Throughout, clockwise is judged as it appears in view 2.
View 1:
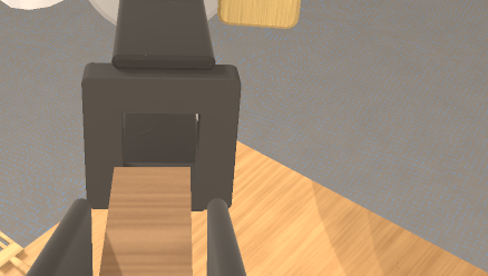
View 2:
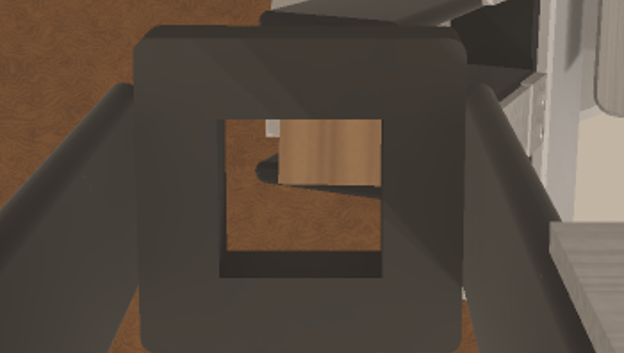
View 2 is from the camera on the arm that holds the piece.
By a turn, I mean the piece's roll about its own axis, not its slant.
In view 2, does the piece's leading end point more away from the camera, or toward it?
Away
